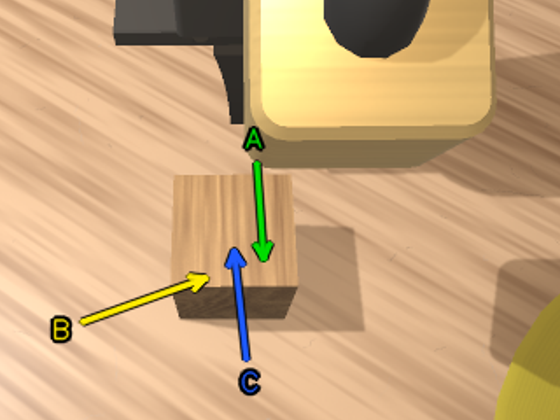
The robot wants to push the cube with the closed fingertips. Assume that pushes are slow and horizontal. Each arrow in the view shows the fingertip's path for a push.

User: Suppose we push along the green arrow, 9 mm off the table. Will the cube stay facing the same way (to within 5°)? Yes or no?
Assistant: No
